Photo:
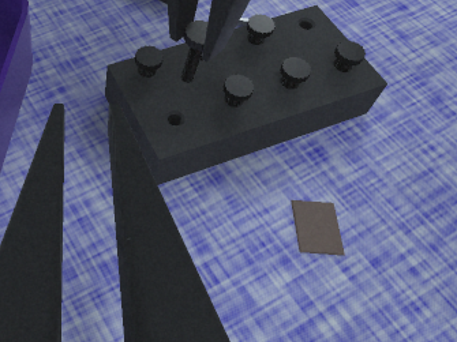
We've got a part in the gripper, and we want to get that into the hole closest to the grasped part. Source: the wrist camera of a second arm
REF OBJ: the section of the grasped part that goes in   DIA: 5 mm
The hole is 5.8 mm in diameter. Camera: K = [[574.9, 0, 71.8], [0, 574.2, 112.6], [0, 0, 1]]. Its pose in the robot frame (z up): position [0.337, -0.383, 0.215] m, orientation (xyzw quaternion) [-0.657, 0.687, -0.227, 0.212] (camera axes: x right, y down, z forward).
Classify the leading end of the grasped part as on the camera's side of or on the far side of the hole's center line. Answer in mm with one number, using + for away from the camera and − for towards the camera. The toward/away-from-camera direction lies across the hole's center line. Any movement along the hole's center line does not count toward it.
1.2
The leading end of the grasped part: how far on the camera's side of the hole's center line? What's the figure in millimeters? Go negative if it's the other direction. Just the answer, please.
-1.2
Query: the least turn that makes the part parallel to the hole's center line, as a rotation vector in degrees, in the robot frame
[-3, -1, 0]
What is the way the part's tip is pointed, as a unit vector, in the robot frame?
[-0.01, 0.05, -1.00]
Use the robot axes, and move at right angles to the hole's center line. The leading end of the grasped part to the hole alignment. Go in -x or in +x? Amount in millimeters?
1.0 mm -x
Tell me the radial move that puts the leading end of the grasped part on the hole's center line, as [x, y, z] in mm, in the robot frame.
[-1.0, 0.8, 0.0]
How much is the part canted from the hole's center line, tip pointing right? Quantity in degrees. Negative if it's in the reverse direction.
-2
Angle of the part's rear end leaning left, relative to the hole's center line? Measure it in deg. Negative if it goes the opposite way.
-2
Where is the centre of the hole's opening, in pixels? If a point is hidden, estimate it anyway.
(175, 118)
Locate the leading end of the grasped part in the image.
(186, 78)
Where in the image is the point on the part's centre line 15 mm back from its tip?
(195, 51)
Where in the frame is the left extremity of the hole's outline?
(168, 116)
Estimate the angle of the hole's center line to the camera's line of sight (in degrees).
37
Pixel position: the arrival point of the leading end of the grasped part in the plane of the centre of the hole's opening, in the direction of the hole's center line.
(176, 116)
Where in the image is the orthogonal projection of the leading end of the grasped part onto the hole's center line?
(185, 80)
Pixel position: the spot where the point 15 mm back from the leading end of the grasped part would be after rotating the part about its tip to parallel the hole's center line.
(193, 51)
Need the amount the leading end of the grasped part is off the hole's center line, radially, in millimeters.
1.2
